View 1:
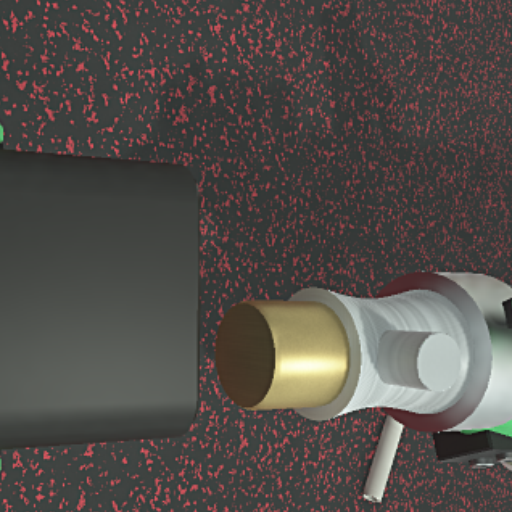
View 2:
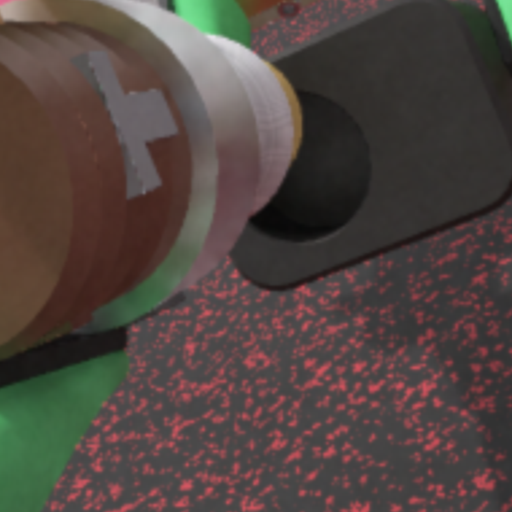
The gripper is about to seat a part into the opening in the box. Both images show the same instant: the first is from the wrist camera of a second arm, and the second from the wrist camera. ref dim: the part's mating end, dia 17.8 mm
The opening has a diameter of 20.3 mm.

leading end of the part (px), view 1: (243, 355)
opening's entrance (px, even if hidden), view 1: (155, 343)
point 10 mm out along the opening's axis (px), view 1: (207, 342)
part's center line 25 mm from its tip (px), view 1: (364, 352)
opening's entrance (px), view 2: (295, 168)
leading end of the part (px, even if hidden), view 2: (235, 123)
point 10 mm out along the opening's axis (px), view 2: (275, 176)
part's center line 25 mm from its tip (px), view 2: (161, 141)
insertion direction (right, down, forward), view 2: [0.27, -0.09, 0.96]
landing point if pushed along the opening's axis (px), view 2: (261, 117)
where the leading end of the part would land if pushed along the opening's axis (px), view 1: (179, 356)

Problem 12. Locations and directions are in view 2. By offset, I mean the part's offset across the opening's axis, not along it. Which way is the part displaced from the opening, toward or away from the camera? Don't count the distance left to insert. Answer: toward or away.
away

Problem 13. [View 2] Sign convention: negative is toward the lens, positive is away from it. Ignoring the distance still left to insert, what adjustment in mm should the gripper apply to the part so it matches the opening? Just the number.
-2

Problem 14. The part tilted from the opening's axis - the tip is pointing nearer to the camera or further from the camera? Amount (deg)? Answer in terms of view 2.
0°

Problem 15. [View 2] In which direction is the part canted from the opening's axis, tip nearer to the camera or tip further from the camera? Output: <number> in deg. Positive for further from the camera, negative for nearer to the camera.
0

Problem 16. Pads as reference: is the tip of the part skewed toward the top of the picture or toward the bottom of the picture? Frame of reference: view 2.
up

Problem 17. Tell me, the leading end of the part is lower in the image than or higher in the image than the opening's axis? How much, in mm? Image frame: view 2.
8 mm higher

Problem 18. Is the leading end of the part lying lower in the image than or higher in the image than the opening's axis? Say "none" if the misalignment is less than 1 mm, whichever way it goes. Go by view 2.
higher
